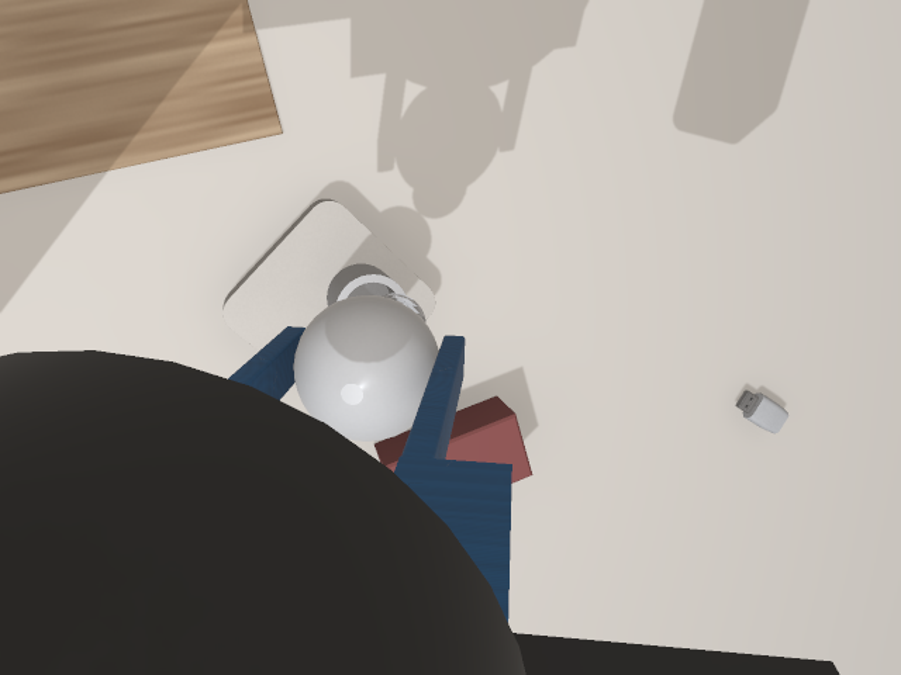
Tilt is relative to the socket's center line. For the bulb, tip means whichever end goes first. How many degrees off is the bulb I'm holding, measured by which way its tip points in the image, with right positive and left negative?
22°
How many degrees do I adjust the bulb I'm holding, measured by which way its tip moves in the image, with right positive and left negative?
-22°
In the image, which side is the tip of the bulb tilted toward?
Right
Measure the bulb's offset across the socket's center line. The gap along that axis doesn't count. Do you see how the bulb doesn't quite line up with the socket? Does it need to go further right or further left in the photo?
It needs to go further left.
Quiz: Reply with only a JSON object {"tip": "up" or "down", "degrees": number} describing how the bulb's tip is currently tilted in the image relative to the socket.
{"tip": "up", "degrees": 2}
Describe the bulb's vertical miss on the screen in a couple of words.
Too far up
